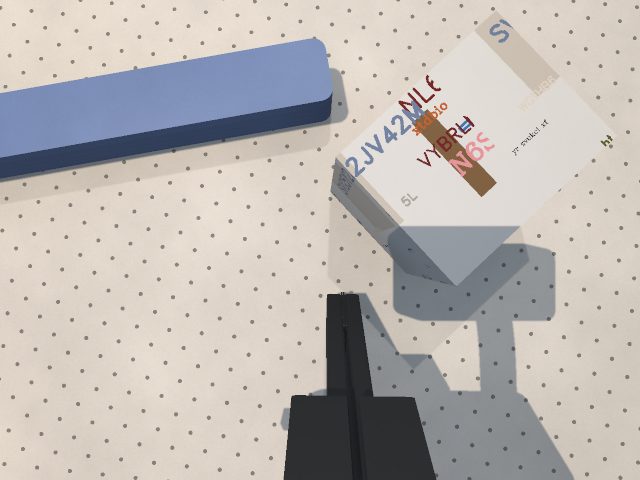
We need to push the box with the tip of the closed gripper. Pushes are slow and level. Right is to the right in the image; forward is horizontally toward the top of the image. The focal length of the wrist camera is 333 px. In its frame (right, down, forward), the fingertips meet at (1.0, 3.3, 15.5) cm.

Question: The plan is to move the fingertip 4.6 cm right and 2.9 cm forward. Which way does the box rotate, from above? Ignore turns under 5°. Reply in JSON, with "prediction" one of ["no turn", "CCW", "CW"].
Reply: {"prediction": "CCW"}

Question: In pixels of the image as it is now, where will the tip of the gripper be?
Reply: (440, 246)

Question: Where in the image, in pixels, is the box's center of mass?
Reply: (441, 170)

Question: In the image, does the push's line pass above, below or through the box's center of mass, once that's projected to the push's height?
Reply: Below it

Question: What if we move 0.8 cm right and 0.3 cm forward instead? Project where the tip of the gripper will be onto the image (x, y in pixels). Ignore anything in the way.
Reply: (358, 303)

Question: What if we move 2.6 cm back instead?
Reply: (341, 367)
